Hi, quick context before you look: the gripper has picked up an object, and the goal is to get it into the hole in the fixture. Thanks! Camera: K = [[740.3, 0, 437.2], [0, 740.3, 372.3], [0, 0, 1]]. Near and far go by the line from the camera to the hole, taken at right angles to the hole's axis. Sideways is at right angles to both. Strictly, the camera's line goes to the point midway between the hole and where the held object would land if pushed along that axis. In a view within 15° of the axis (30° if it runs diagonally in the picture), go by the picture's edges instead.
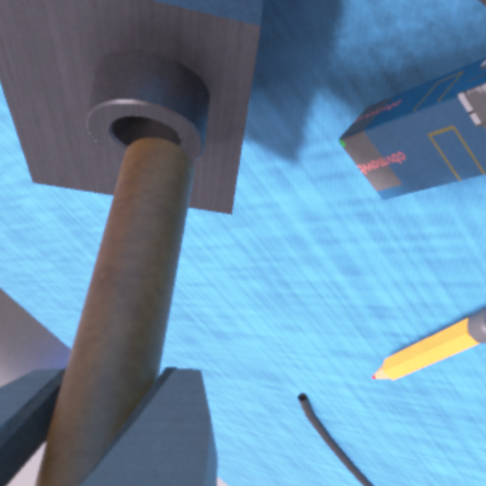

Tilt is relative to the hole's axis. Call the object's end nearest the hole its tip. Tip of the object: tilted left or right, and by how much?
Right by 3°

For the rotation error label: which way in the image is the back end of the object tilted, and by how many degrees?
Left, 3°

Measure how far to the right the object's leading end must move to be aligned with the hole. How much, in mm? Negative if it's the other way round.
-3

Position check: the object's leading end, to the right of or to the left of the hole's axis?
Right

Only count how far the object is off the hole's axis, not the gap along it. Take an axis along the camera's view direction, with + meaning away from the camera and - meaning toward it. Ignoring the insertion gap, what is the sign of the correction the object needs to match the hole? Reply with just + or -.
+

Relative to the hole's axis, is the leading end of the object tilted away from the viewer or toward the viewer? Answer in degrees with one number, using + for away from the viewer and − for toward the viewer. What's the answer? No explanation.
20

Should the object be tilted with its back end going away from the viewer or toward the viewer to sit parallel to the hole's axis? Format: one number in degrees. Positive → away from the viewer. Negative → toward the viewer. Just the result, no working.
20

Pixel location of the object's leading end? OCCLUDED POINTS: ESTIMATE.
(161, 160)

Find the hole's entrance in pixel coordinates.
(146, 137)

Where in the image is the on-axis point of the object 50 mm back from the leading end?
(105, 408)

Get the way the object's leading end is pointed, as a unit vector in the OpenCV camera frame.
[-0.09, -0.79, 0.60]

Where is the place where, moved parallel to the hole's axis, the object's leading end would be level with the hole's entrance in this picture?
(166, 122)
